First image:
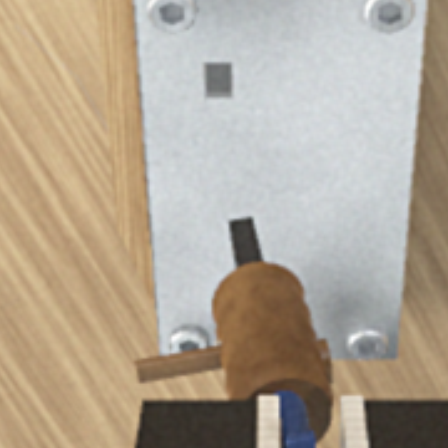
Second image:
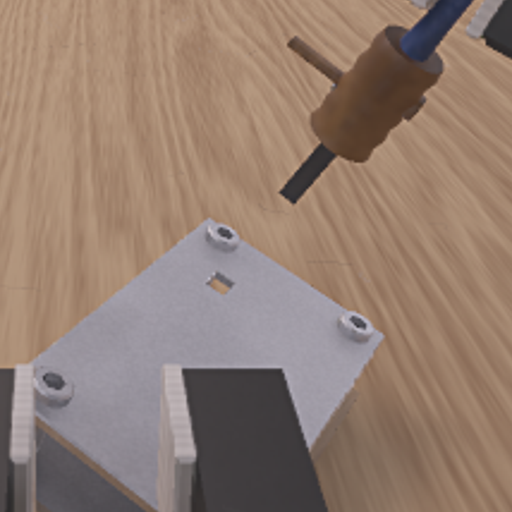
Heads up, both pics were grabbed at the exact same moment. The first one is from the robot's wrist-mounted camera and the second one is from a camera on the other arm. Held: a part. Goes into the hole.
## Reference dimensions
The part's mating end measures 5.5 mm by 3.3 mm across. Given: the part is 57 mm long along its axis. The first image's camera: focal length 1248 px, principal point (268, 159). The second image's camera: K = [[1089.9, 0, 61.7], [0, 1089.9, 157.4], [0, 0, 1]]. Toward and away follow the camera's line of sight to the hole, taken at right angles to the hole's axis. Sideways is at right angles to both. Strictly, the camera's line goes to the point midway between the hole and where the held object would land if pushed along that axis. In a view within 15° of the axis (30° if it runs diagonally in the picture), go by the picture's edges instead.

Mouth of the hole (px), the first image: (218, 82)
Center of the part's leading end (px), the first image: (242, 233)
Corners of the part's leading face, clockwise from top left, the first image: (227, 219), (252, 215), (256, 247), (232, 251)
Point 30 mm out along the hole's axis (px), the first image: (210, 210)
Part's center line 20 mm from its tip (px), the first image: (266, 340)
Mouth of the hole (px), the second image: (220, 282)
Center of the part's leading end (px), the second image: (290, 193)
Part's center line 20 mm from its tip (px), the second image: (364, 107)
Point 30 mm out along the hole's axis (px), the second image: (293, 154)
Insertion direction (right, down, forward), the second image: [-0.34, 0.79, 0.50]
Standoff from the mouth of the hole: 26.7 mm
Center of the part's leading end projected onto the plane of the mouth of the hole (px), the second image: (224, 308)
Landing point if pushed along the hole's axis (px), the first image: (245, 118)
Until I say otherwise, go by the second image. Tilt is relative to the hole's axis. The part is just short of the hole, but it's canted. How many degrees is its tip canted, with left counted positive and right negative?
+9°
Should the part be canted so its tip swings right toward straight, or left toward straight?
Right
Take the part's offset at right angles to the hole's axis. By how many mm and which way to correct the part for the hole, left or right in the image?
2.8 mm left
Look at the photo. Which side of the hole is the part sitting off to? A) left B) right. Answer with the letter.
B
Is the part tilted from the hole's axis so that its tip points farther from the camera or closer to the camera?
Farther
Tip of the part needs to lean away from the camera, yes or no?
No
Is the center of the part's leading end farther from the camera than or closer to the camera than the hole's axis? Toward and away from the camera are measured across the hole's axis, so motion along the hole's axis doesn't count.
Closer
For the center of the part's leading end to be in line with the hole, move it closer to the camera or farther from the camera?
Farther
